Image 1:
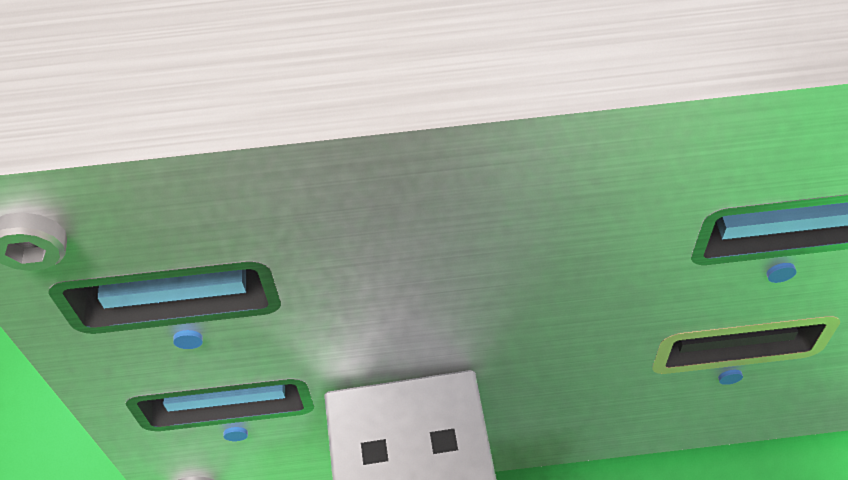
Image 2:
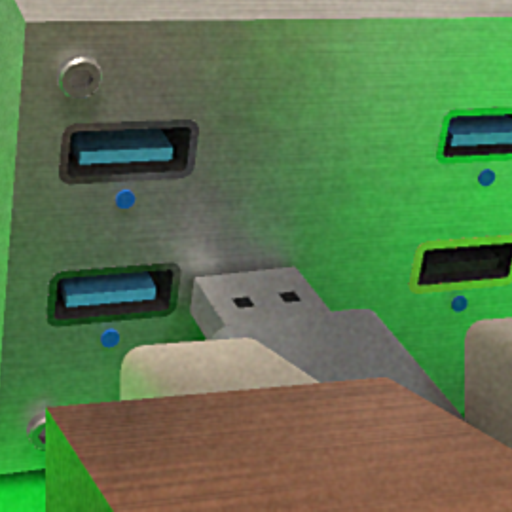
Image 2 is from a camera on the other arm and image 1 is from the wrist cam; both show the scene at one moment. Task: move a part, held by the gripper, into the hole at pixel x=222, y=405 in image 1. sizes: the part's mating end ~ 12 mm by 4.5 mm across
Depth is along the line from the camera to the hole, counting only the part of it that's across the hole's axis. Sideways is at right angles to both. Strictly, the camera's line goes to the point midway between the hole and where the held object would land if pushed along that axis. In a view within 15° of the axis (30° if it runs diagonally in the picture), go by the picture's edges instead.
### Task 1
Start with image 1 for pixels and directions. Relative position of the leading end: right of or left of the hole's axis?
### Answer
right
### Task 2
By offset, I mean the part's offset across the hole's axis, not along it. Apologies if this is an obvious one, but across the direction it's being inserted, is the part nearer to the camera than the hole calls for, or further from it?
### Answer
nearer
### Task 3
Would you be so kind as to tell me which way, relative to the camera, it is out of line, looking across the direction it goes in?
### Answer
Toward the camera
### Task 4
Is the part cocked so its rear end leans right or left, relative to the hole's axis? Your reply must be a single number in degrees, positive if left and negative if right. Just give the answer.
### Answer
-2.3
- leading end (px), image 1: [401, 392]
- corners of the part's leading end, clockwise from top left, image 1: [323, 390], [474, 367], [474, 393], [330, 415]
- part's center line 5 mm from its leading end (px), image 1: [409, 449]
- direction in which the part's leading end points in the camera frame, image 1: [-0.15, -0.81, 0.57]
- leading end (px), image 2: [242, 288]
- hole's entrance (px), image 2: [114, 294]
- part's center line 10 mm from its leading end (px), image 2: [280, 342]
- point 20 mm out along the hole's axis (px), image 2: [170, 418]
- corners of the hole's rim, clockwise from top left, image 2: [57, 278], [173, 268], [168, 309], [53, 320]
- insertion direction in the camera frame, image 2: [-0.32, -0.35, 0.88]
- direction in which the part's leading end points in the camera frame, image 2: [-0.36, -0.34, 0.87]
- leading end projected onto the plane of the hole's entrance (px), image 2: [241, 286]
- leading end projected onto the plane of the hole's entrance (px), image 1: [400, 387]
